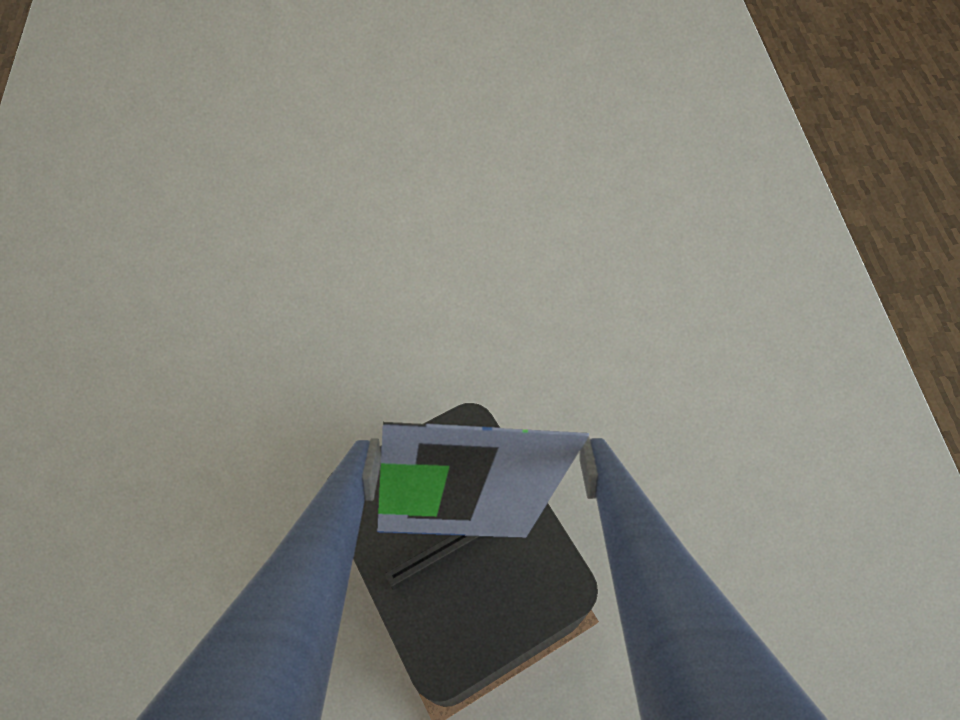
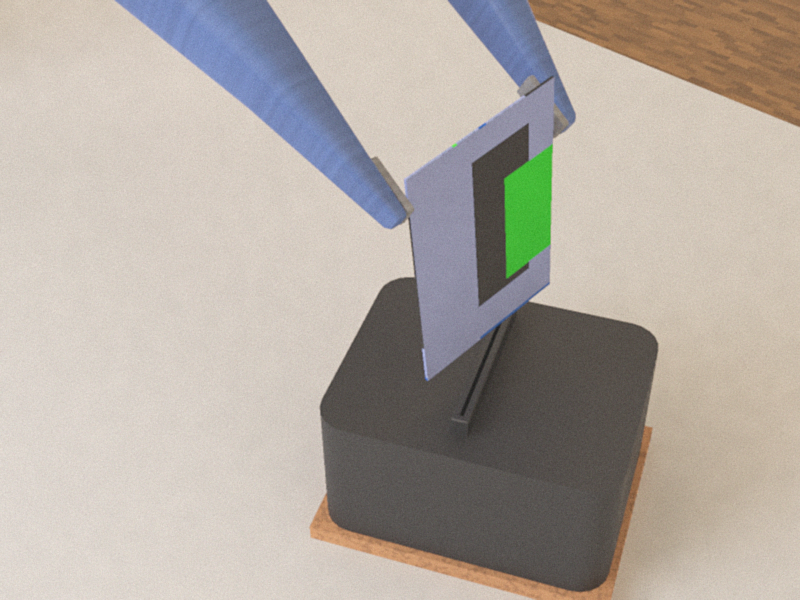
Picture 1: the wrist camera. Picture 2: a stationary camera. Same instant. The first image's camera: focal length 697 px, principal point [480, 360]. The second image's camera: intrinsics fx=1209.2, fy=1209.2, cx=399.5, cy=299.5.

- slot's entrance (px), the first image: [457, 539]
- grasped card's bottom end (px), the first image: [452, 533]
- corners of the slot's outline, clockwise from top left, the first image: [394, 573], [516, 504], [518, 507], [395, 577]
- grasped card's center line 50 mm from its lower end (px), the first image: [470, 481]
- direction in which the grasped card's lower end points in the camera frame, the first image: [-0.14, 0.53, 0.84]
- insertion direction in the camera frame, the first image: [0.01, 0.48, 0.88]
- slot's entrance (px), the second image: [485, 356]
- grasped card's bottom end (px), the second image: [489, 330]
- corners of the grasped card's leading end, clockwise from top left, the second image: [429, 377], [544, 285], [547, 286], [431, 378]
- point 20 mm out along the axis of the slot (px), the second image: [488, 309]
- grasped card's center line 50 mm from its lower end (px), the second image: [485, 221]
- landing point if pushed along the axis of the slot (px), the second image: [488, 353]
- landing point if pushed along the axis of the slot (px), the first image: [453, 540]
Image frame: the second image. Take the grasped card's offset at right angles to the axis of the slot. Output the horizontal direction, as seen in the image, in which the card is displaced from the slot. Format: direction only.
right
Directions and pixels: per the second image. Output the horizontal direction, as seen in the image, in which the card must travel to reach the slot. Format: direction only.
left
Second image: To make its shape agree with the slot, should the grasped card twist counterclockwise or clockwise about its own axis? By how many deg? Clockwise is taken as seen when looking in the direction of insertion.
counterclockwise, 29°
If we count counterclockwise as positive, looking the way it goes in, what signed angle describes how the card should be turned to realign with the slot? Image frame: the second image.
29°
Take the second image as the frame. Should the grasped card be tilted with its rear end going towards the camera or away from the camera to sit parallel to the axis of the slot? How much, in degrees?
away, 9°
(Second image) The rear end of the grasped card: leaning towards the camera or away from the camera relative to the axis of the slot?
towards
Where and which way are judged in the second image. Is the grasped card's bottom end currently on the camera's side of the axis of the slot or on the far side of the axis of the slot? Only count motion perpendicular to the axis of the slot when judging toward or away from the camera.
far side
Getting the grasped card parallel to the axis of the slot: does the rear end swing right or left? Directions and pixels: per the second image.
right
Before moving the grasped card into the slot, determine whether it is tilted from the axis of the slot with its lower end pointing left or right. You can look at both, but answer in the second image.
right
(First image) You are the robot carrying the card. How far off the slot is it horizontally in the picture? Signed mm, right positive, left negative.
-1.4 mm
